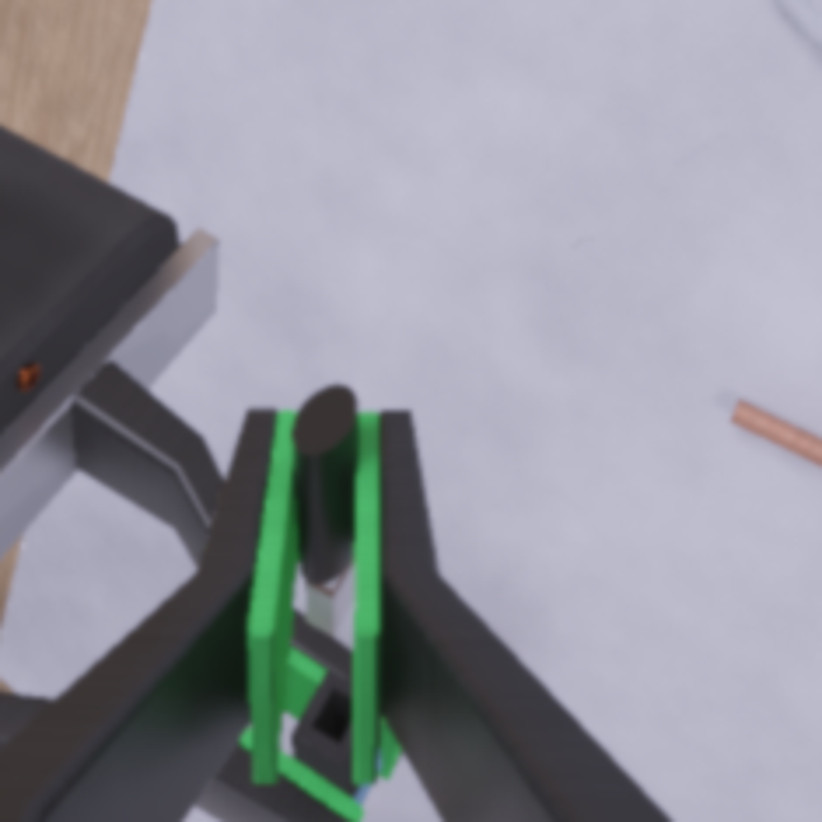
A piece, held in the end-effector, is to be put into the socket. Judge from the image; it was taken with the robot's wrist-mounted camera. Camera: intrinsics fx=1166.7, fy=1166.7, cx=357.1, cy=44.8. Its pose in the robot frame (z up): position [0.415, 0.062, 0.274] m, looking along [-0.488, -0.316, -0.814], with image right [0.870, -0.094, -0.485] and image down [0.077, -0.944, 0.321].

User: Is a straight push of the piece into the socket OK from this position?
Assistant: Yes. It's lined up and straight, so slide it straight in.
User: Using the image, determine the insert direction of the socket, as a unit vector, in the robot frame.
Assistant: [-0.22, -0.95, -0.22]
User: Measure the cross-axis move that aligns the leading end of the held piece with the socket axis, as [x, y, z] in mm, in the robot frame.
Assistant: [0.0, 0.1, -0.3]
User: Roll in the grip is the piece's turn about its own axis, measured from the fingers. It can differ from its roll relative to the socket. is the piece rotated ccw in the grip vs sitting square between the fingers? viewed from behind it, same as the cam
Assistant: no
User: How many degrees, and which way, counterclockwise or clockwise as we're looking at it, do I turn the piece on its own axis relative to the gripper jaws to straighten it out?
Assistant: 28 degrees counterclockwise
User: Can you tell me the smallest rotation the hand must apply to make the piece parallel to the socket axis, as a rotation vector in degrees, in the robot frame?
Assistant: [0, 0, 0]
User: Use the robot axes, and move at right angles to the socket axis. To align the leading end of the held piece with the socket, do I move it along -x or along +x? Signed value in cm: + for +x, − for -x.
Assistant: 0.00
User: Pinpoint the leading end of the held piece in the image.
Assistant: (331, 611)
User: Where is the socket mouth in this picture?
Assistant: (336, 715)
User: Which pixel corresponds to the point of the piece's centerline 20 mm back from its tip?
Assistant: (328, 523)
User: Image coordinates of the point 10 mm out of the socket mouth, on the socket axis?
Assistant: (335, 681)
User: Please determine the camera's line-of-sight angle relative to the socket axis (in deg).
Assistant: 24
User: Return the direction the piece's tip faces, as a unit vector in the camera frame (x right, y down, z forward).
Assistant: [0.01, 0.81, 0.59]
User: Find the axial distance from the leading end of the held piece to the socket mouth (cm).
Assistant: 2.88
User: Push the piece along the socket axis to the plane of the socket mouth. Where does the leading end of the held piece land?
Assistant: (335, 717)
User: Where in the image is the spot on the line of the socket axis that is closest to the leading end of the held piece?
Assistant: (332, 609)
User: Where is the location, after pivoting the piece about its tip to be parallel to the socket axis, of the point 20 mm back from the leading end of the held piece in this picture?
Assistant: (328, 523)
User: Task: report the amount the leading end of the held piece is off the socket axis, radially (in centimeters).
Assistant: 0.03
